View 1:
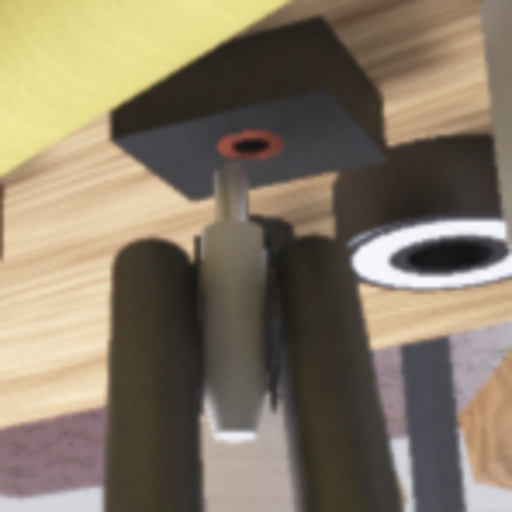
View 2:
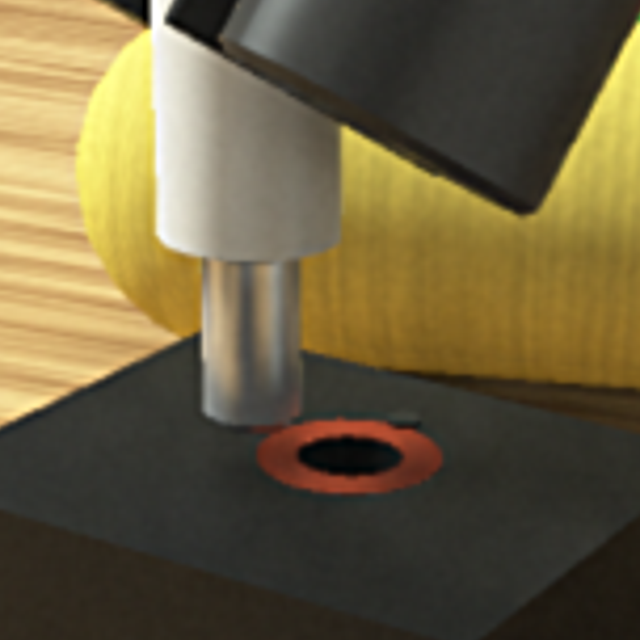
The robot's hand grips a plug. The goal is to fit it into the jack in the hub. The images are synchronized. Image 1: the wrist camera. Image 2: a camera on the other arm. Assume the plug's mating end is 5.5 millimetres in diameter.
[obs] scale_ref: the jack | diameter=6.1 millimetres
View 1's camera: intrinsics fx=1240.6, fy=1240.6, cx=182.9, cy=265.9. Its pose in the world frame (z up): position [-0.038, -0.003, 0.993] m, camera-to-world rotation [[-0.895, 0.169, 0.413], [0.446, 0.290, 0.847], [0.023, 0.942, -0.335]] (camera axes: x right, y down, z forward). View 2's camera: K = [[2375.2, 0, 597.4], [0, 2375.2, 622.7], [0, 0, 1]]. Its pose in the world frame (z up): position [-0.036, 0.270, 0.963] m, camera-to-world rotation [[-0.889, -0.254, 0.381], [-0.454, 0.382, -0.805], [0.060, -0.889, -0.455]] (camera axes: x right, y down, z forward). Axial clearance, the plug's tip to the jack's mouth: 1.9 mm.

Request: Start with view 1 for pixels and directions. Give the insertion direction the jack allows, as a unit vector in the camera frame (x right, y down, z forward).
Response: [-0.02, -0.94, 0.33]
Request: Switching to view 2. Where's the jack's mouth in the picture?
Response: (349, 456)
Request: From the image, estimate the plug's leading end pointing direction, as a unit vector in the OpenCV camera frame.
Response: [-0.05, 0.90, 0.44]
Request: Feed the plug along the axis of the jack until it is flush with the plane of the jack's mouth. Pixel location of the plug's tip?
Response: (253, 452)
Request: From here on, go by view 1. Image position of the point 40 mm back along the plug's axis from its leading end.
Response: (235, 410)
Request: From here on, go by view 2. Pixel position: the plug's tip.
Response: (253, 421)
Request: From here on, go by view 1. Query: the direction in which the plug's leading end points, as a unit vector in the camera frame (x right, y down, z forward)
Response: [0.00, -0.94, 0.34]
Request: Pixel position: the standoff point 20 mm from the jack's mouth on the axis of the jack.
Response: (256, 264)
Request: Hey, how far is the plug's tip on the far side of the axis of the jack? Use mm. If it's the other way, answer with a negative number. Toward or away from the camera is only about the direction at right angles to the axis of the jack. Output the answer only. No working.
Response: +4.3
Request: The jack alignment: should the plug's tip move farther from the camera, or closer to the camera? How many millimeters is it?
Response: Closer, 4.3 mm
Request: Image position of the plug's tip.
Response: (230, 168)
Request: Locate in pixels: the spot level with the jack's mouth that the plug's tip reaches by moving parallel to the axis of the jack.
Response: (230, 158)
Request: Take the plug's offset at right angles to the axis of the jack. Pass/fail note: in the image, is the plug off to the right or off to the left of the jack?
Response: Off to the left
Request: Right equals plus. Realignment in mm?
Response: 3.4 mm
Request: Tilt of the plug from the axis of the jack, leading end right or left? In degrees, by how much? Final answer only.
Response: Right, 1°
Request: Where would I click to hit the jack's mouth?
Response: (251, 145)
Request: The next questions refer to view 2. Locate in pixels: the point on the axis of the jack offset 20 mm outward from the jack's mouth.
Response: (354, 111)
